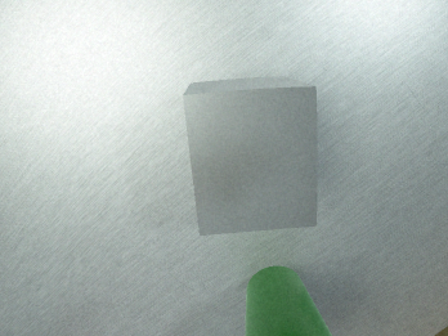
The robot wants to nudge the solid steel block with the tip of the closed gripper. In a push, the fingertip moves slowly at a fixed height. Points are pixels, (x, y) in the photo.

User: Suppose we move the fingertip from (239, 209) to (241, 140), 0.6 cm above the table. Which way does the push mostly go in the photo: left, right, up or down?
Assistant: up

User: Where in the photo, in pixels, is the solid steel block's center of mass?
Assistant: (247, 144)

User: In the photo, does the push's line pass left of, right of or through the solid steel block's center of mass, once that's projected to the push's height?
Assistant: Through it

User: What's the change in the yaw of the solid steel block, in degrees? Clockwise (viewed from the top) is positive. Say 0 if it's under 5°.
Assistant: 0
